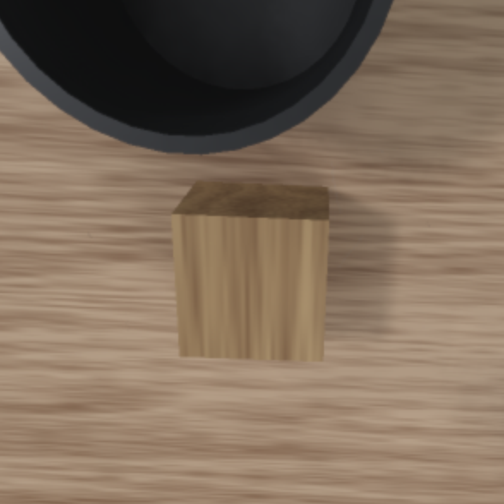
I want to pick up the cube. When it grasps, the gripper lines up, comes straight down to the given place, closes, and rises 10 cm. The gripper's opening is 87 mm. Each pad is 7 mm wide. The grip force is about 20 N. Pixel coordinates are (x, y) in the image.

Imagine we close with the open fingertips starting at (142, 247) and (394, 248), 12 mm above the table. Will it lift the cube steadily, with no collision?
Yes.
